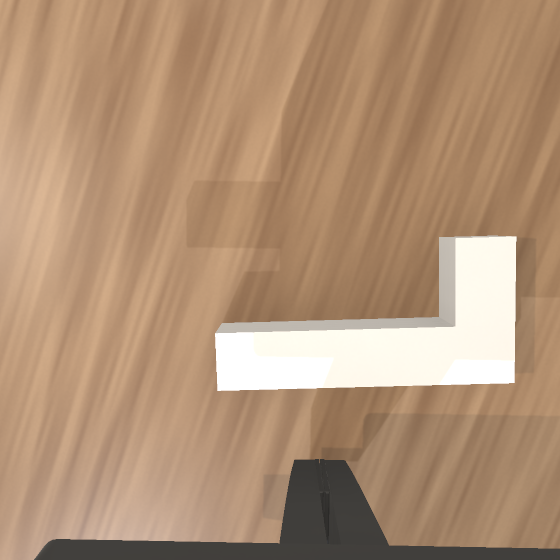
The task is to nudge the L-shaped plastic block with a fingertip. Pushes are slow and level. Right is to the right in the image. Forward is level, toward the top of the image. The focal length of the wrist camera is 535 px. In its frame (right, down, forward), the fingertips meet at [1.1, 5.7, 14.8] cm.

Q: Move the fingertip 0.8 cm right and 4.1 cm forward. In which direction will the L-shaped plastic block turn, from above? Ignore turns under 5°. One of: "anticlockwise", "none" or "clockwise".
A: clockwise

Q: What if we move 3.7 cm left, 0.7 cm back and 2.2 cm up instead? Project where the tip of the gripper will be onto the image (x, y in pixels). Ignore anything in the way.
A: [169, 555]
